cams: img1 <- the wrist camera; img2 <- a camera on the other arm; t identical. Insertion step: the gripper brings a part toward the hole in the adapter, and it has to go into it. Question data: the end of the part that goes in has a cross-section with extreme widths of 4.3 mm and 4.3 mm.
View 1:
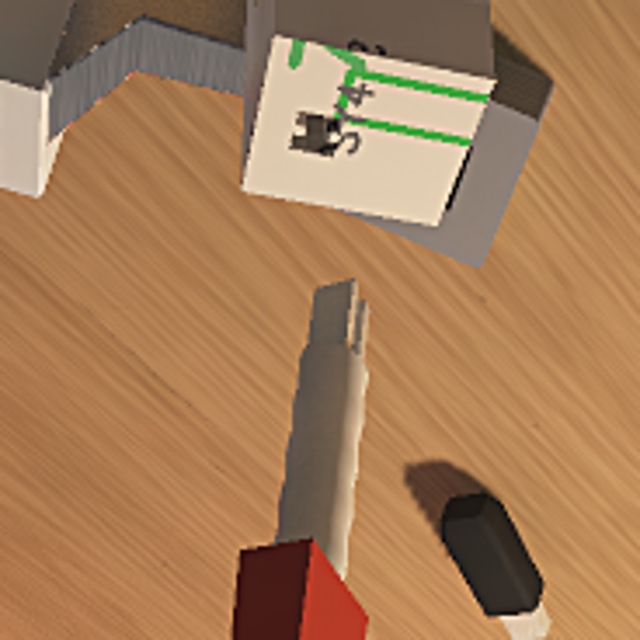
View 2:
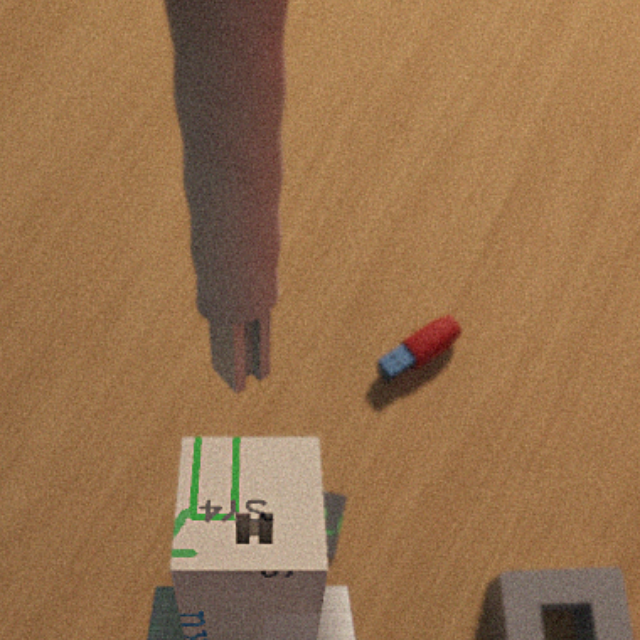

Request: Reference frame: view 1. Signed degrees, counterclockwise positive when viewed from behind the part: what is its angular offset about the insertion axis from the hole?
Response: +36

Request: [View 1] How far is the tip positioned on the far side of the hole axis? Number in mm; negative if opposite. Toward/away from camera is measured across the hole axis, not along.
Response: -0.6

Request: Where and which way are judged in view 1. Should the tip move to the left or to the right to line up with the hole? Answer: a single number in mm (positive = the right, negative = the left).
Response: -2.7

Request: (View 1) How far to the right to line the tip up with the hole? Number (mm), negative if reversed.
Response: -2.7

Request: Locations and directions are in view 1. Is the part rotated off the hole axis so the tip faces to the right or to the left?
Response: right

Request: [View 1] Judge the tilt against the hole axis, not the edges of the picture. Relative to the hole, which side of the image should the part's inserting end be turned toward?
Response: Left

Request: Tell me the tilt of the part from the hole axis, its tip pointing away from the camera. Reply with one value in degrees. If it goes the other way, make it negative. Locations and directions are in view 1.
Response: 1

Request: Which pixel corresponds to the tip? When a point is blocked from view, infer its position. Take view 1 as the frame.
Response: (342, 297)

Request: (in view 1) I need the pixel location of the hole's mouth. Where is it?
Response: (315, 134)

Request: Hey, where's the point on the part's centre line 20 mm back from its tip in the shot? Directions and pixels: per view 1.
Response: (322, 458)

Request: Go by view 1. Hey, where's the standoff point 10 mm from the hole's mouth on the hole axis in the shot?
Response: (315, 204)

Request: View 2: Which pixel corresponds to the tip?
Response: (241, 373)

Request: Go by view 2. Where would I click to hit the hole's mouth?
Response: (254, 528)

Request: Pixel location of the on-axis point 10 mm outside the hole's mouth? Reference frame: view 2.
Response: (253, 477)

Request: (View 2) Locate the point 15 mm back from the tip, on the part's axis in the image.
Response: (236, 239)

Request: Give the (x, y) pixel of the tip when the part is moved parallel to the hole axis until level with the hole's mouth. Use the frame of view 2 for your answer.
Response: (245, 513)

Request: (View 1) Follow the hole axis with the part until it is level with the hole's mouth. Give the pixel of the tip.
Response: (341, 130)

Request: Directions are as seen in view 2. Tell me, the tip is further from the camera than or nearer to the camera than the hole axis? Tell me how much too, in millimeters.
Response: 2.6 mm further

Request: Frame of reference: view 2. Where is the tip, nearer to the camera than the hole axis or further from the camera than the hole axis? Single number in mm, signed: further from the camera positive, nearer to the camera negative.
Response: 2.6

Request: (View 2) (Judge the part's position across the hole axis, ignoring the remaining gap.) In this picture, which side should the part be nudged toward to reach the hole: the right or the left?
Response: It should be nudged toward the right.

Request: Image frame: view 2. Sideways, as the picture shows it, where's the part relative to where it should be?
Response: Too far left
